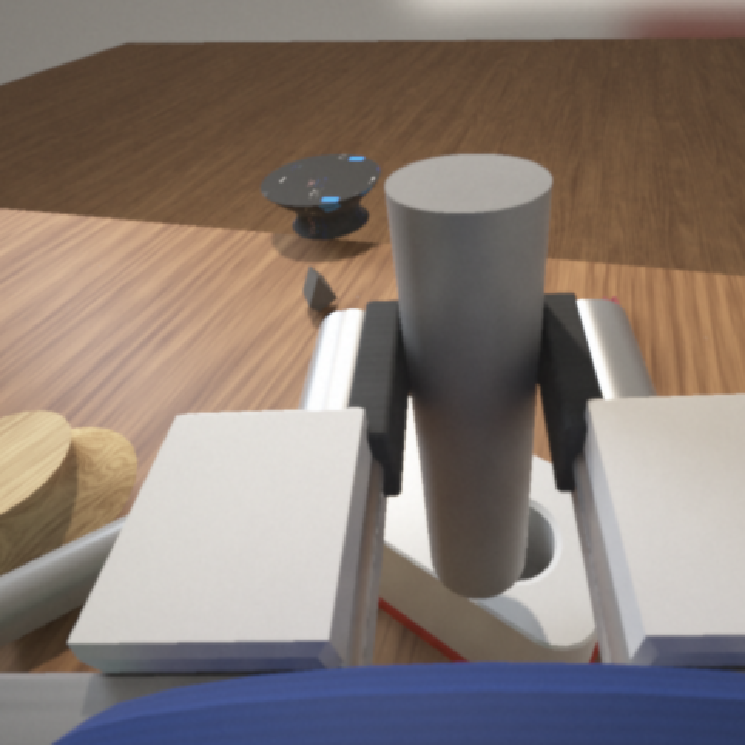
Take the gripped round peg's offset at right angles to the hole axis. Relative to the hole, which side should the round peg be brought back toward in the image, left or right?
Right

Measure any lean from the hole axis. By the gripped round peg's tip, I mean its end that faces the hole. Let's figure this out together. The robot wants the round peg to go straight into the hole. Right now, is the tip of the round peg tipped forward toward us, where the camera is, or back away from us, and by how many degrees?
Forward toward us, 5 degrees.

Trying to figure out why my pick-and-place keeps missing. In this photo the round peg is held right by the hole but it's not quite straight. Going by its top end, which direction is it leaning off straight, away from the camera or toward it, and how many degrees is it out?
Away from the camera, 5°

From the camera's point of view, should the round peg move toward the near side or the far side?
Toward the far side.

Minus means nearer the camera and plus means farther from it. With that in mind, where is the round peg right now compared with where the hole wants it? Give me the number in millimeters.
-13.2 mm

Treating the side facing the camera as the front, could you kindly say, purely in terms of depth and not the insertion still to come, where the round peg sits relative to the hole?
In front of it
